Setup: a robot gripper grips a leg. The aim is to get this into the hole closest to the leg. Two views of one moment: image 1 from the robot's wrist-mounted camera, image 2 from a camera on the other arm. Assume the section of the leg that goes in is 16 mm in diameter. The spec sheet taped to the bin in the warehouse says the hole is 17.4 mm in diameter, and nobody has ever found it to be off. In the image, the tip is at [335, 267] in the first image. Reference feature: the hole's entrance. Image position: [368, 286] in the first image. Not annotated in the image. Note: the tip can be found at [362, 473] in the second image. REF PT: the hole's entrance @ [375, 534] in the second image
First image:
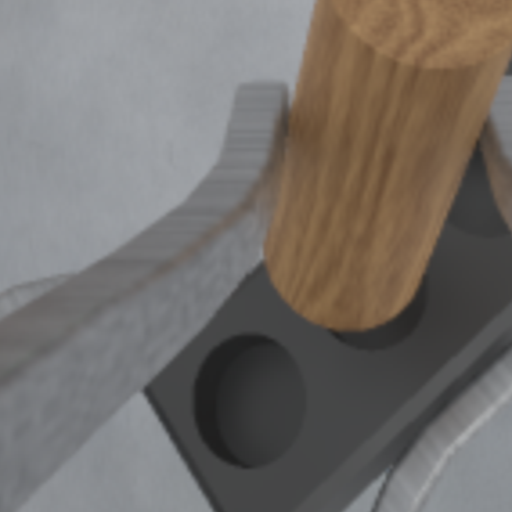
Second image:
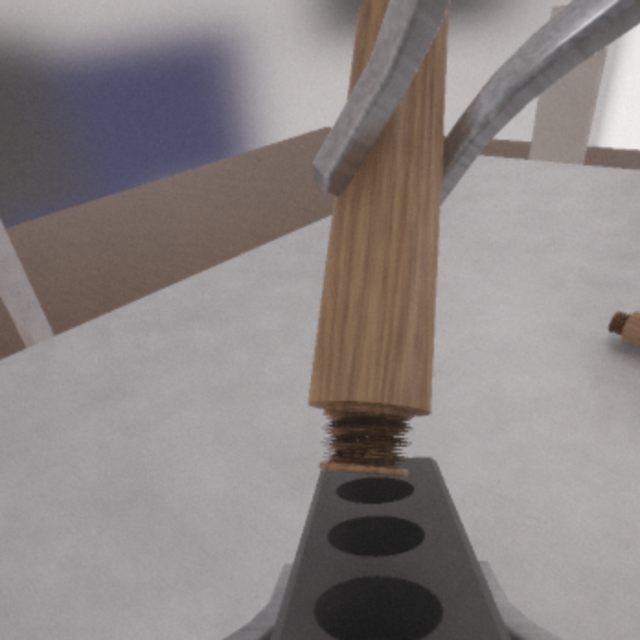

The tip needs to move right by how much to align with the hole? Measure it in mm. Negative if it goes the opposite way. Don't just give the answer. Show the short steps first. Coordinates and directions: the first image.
Tip at [335, 267], hole at [368, 286]
Gap along the axis ≈ 12.1 mm
Pushed straight in, it lands at [354, 283]
Its miss has a component of 14.6 px left
Scale that way ≈ 6.67 px/mm
Offset = 14.6 / 6.67 = 2.2 mm
=> 2.2
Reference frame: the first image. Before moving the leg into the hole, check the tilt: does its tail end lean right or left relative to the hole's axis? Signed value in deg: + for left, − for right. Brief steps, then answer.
Tip at [335, 267]
50 mm back along its center line: [379, 127]
If it were straight, that would be at [223, 171]
The difference has a component of 152.4 px right
At about 9.65 px/mm, that's 152.4 / 9.65 = 15.8 mm
Its tail end leans asin(15.8 / 50) = 18° that way, so its tip points left
=> -18
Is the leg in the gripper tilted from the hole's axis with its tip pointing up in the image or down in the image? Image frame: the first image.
Down
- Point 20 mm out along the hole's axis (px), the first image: [338, 258]
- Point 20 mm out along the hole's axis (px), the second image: [370, 425]
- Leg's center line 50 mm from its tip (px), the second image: [387, 187]
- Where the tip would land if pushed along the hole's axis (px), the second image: [366, 538]
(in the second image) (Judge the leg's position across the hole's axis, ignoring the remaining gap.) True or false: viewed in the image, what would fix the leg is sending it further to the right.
True
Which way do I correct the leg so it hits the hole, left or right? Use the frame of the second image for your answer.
right
